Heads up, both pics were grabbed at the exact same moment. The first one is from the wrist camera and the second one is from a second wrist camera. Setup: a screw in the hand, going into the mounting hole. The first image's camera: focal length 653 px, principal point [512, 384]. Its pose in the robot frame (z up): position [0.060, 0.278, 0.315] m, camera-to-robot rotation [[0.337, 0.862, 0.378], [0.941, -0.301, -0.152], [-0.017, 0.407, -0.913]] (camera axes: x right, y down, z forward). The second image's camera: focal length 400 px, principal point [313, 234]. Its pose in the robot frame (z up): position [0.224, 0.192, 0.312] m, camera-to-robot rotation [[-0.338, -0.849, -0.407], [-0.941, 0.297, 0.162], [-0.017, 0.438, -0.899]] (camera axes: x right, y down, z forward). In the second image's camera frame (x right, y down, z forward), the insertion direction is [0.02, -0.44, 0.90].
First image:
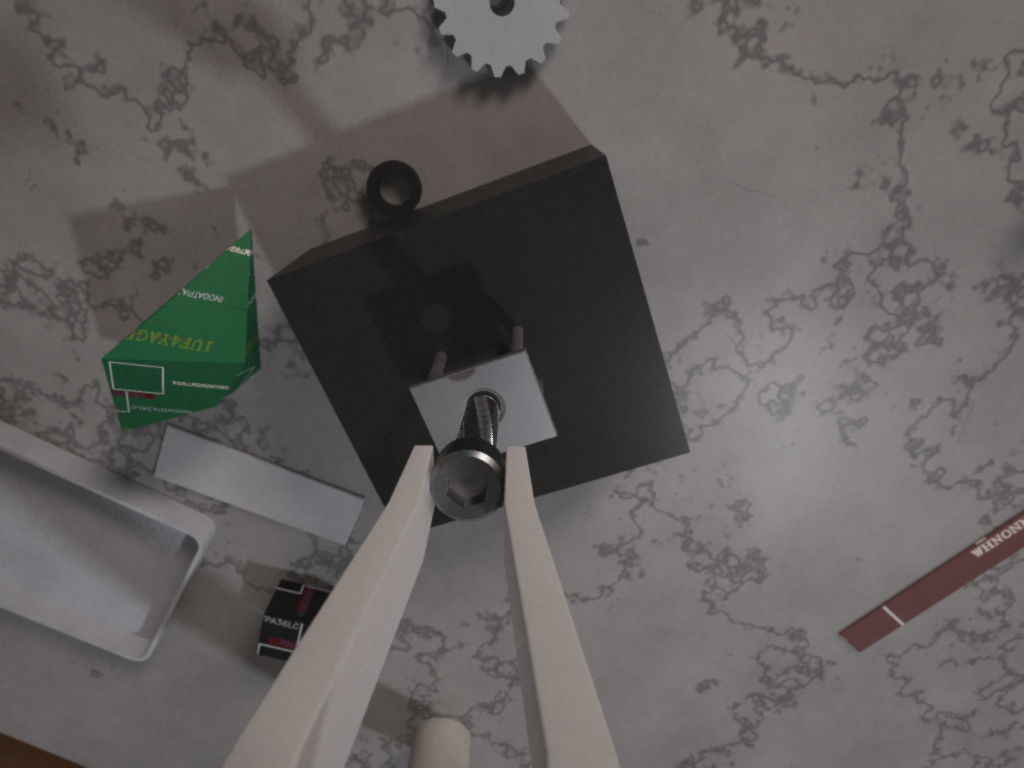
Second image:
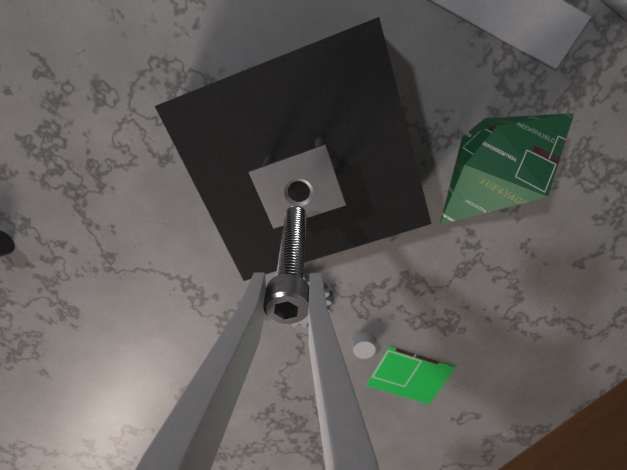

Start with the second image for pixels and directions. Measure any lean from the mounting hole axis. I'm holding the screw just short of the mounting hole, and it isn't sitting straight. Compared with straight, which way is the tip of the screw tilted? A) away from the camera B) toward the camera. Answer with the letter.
B
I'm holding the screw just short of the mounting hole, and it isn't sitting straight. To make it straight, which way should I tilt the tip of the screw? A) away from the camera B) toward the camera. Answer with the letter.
A
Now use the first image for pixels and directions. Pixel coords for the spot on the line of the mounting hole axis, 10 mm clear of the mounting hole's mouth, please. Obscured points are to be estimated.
[481, 420]
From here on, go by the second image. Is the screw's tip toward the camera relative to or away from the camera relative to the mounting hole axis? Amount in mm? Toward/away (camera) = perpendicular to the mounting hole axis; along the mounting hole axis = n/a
Away, 7 mm
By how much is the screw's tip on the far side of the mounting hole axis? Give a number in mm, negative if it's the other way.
7
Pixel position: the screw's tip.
[296, 214]
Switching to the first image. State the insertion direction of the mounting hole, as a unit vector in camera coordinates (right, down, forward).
[0.02, -0.41, 0.91]
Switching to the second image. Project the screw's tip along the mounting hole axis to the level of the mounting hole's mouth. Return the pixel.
[297, 203]
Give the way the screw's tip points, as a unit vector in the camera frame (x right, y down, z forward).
[0.02, -0.60, 0.80]
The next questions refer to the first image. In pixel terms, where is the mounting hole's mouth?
[483, 408]
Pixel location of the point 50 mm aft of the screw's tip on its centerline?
[472, 461]
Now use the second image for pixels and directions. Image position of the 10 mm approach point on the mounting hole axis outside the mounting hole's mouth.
[297, 198]
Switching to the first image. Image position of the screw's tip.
[482, 411]
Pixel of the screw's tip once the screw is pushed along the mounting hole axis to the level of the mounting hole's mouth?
[485, 392]
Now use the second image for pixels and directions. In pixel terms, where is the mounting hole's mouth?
[298, 192]
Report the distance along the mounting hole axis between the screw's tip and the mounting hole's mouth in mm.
16 mm
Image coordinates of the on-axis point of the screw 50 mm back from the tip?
[289, 278]
